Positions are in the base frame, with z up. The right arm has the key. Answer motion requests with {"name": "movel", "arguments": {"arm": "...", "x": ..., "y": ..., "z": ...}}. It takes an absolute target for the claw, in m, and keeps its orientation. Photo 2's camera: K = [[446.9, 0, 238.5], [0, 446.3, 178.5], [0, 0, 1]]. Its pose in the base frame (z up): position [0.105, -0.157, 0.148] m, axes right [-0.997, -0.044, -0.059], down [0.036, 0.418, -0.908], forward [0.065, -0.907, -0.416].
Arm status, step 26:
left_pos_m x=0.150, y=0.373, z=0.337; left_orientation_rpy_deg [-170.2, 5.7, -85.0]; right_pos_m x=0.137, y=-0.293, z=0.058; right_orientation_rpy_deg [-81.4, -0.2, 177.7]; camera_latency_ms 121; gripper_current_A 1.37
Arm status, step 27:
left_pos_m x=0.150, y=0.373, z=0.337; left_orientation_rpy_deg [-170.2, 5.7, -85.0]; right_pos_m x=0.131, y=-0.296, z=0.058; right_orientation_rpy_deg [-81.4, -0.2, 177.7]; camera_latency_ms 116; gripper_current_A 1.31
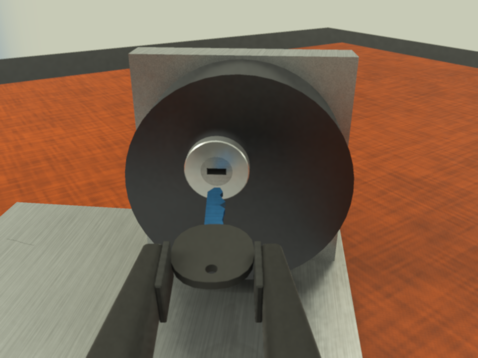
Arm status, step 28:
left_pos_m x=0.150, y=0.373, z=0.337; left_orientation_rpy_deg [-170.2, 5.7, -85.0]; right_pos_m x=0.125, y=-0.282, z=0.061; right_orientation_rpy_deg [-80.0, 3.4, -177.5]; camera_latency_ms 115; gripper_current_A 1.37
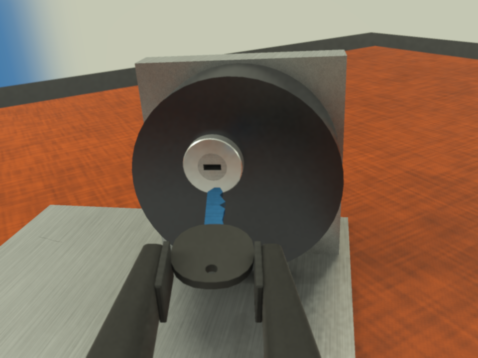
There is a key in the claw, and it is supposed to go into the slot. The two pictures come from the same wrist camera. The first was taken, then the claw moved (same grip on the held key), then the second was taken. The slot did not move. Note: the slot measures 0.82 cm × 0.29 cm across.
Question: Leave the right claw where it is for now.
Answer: {"name": "movel", "arguments": {"arm": "right", "x": 0.125, "y": -0.282, "z": 0.061}}
